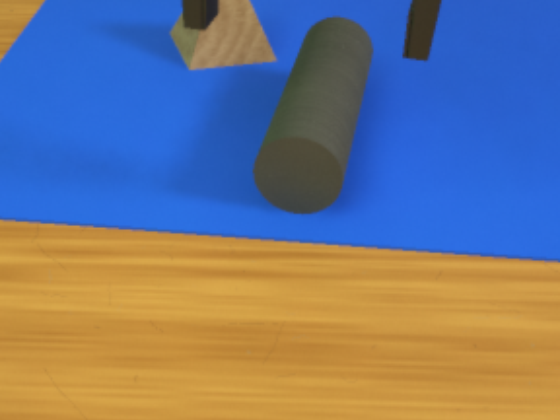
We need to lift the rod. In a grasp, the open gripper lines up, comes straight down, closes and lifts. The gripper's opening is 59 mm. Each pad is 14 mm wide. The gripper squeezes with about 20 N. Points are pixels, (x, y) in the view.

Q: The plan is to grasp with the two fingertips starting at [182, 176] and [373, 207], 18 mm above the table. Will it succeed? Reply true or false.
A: false
